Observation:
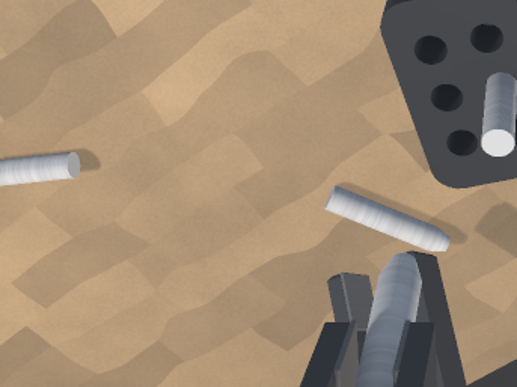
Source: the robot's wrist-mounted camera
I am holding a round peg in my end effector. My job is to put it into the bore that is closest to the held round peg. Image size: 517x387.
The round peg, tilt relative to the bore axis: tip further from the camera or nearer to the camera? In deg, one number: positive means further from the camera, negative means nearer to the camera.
-3.7
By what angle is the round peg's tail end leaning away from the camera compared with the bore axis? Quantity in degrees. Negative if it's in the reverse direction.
+3.7
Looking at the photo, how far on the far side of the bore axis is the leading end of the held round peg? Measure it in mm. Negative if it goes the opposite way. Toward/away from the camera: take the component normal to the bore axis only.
-2.3
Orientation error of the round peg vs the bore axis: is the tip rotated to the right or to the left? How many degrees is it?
0.9° right
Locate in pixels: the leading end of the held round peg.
(403, 262)
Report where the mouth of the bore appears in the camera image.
(430, 50)
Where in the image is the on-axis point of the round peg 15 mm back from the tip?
(391, 326)
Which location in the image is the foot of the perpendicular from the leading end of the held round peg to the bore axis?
(390, 270)
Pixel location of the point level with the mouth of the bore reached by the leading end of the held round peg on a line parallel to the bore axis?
(440, 43)
